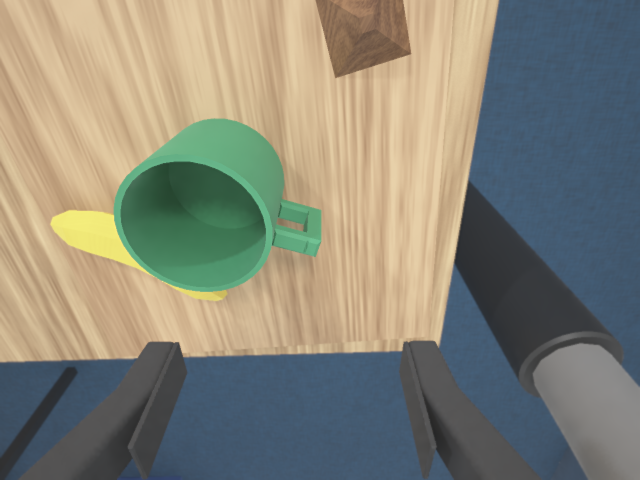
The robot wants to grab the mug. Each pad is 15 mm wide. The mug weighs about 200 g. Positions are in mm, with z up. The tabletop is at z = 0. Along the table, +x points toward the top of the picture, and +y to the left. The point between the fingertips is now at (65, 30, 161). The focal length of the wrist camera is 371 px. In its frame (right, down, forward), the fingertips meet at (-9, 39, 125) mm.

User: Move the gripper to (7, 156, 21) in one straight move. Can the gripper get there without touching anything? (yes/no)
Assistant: no

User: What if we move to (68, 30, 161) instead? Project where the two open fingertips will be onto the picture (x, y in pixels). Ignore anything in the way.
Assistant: (182, 351) and (402, 350)

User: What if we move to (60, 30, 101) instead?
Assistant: (224, 266) and (377, 266)

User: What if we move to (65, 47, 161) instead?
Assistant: (132, 357) and (349, 356)

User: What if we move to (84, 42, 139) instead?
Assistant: (158, 272) and (361, 271)
